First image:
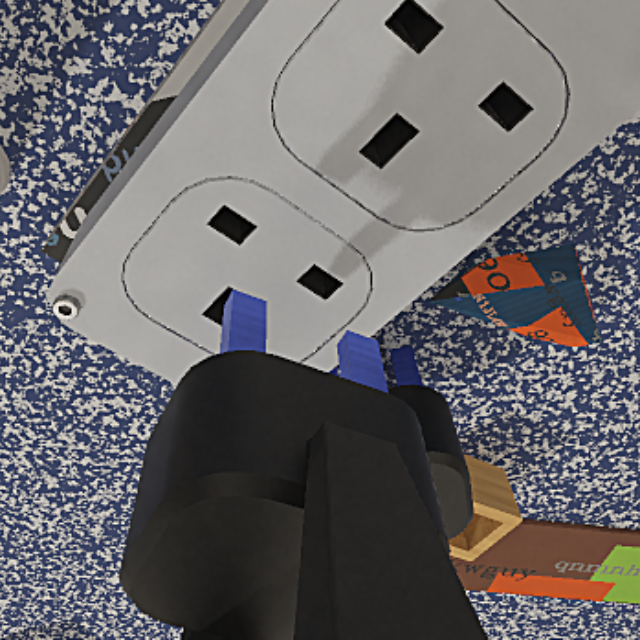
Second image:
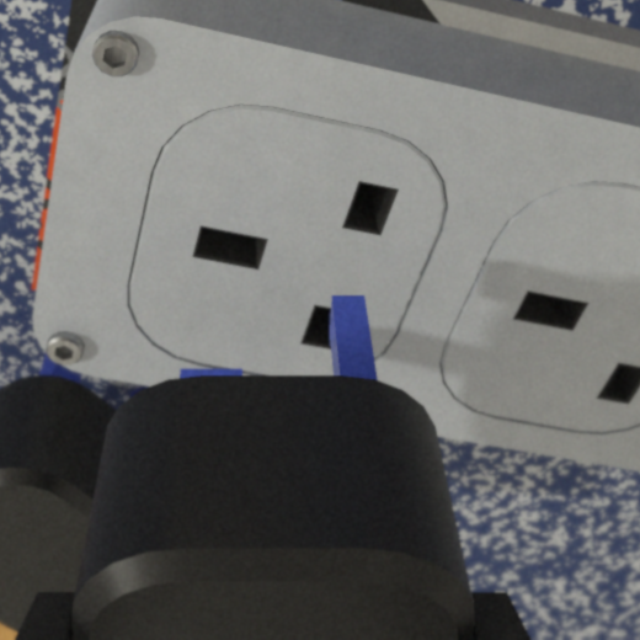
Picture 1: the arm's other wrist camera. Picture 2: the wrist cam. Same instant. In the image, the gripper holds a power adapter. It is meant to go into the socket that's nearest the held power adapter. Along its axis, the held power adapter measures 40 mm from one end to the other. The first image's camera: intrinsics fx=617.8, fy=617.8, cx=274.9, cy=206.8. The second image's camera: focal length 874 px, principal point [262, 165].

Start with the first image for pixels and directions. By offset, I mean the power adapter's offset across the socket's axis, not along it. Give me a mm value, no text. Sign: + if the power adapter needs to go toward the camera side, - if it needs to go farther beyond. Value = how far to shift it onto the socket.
4.8

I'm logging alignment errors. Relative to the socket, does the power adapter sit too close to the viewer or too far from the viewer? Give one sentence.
It sits too far from the viewer.

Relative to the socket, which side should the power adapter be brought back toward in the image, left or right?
Left

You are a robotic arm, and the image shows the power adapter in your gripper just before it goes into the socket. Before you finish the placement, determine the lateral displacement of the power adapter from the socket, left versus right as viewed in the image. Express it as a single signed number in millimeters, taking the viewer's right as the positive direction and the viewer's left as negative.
+6.5 mm

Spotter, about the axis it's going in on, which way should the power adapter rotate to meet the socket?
Clockwise

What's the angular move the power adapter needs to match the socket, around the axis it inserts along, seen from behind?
14 degrees clockwise

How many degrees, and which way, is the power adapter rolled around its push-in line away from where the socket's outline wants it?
14° counterclockwise.
